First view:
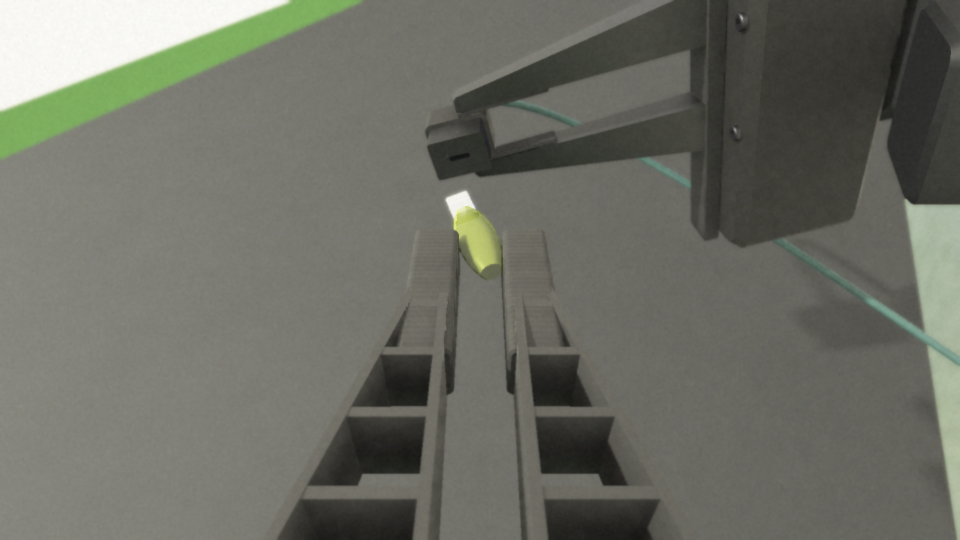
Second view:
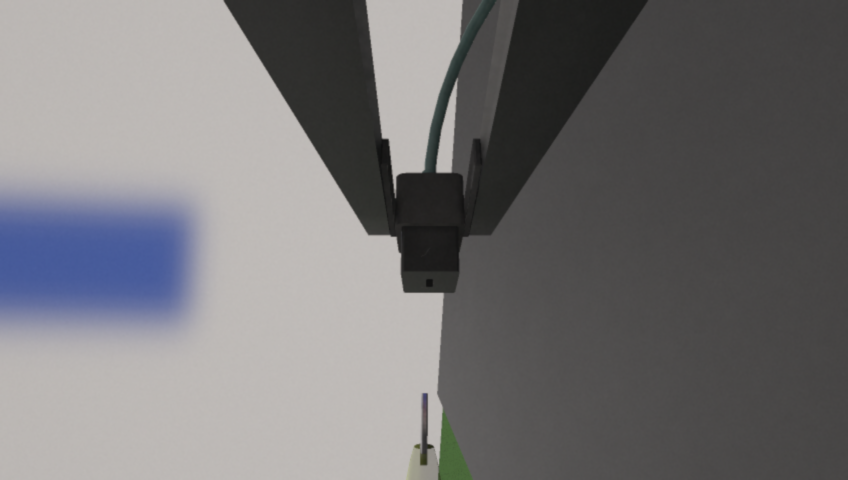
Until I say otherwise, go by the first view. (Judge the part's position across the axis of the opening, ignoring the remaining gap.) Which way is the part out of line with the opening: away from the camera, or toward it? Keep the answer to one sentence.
It is out of line toward the camera.

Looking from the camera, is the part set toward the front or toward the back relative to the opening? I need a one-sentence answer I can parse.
It is set toward the front.

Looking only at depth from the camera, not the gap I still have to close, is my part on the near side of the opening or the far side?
It's on the near side.

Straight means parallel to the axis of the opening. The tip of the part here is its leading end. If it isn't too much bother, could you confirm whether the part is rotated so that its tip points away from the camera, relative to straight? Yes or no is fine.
Yes

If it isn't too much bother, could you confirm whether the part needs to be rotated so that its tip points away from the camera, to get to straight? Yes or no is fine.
No

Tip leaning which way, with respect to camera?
Away from the camera.

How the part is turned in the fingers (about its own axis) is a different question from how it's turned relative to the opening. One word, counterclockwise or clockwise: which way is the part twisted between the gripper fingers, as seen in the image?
counterclockwise

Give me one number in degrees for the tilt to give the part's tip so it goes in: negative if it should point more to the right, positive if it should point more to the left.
-14°
